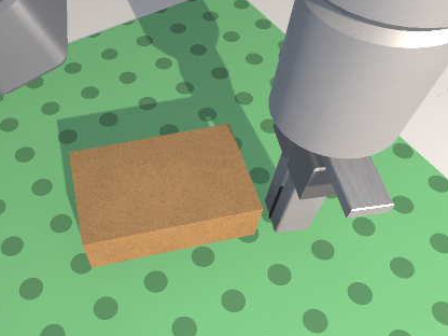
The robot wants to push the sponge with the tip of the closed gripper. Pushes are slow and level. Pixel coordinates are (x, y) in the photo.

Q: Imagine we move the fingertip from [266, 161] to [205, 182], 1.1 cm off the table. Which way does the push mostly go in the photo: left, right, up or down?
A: left

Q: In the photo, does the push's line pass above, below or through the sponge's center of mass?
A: Through it

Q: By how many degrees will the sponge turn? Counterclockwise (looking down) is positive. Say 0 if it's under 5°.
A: 0
